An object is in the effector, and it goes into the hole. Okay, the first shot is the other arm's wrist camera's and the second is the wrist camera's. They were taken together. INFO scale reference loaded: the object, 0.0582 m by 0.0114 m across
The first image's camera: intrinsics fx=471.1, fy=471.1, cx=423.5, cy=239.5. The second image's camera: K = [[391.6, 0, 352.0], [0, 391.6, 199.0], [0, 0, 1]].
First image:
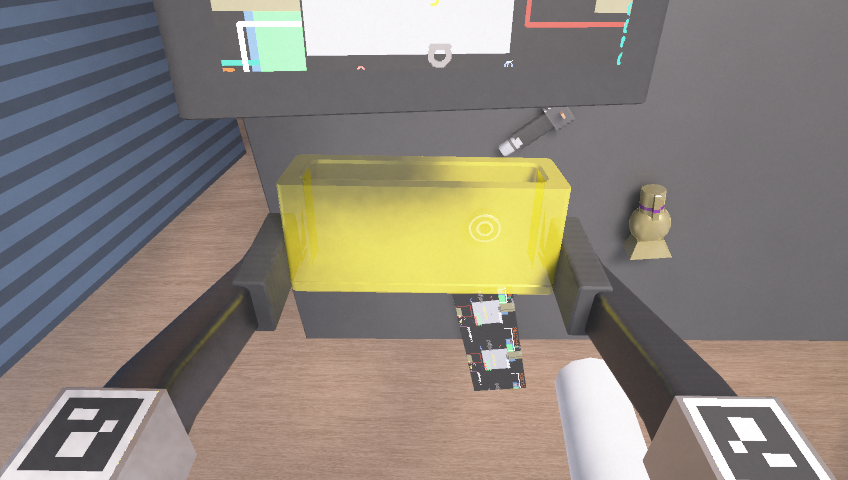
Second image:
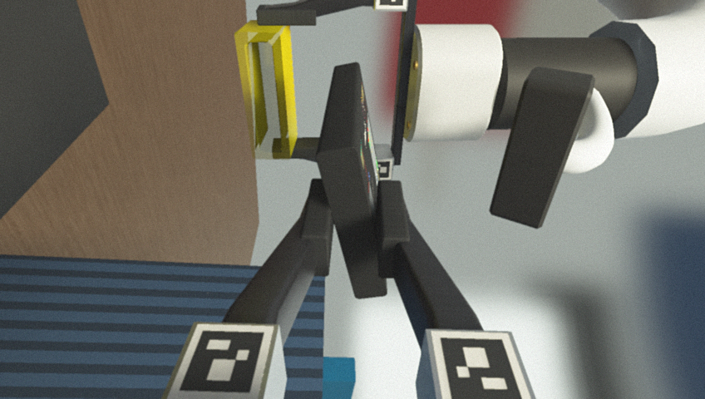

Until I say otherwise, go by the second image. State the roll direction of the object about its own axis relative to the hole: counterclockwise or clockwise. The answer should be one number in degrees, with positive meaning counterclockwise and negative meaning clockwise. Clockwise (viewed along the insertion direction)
12.0
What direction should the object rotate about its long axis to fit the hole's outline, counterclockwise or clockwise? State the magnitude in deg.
12.0 degrees clockwise
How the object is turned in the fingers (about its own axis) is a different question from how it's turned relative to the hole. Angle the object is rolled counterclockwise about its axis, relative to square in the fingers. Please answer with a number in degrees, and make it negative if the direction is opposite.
12.0
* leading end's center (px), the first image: (426, 101)
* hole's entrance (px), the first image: (423, 170)
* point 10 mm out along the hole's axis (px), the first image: (424, 131)
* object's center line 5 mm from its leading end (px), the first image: (427, 61)
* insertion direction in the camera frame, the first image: [-0.01, 0.88, 0.48]
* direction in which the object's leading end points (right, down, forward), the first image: [-0.01, 0.88, 0.48]
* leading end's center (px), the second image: (358, 126)
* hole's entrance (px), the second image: (265, 102)
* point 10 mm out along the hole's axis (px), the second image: (260, 109)
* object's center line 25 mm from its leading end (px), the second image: (357, 151)
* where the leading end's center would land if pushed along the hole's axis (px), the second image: (359, 104)
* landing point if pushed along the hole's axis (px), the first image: (423, 278)
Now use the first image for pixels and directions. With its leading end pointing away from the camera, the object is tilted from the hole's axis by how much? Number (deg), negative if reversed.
0.0
